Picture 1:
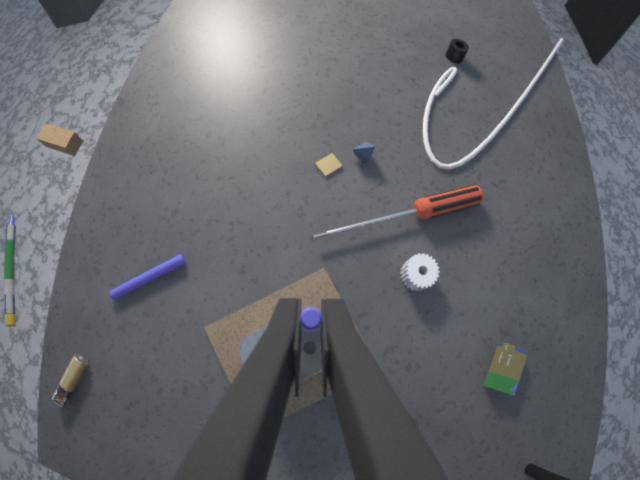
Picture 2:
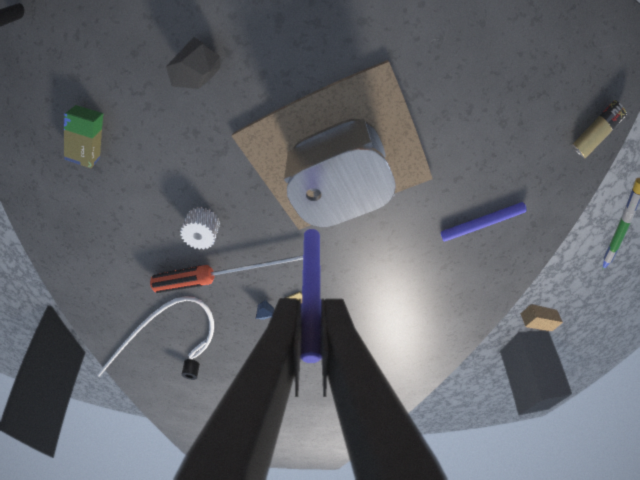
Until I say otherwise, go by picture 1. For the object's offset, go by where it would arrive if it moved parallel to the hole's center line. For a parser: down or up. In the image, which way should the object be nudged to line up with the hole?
down

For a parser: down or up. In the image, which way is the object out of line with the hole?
up
